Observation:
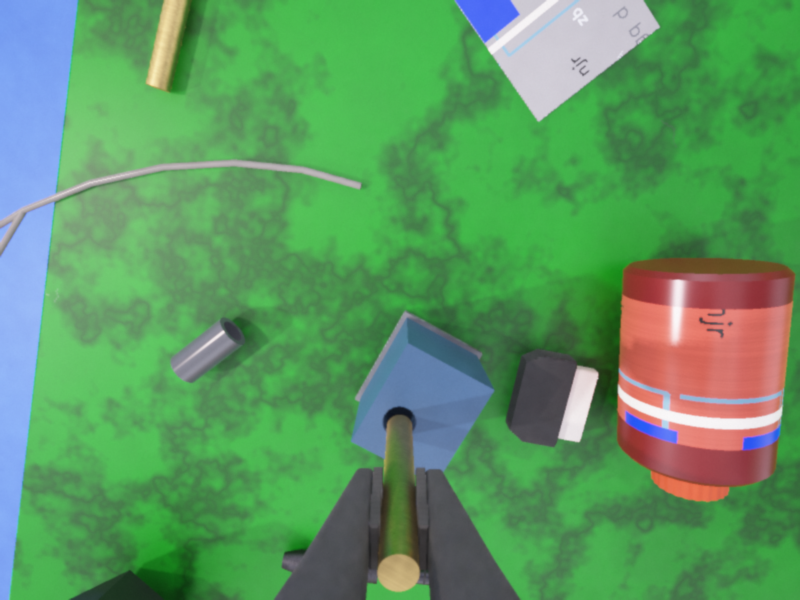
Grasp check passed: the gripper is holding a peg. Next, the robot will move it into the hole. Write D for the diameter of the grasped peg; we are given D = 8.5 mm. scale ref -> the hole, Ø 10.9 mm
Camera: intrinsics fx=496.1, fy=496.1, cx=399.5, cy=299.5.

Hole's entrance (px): (399, 422)
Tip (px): (399, 426)
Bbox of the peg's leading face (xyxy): [386, 414, 412, 438]
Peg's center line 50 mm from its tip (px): (398, 520)
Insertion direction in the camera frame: [0.00, -0.18, 0.98]
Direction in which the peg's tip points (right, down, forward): [0.00, -0.19, 0.98]
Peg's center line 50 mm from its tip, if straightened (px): (398, 519)
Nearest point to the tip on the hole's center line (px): (399, 424)
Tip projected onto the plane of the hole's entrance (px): (399, 424)
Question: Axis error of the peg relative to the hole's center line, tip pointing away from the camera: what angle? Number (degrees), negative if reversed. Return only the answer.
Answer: -0.2
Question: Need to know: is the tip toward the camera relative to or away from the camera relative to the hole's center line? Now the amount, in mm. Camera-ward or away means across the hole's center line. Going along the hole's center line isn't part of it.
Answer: Away, 0.9 mm
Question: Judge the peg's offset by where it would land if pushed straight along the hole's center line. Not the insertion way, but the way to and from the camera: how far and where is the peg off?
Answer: 0.9 mm too far from the camera
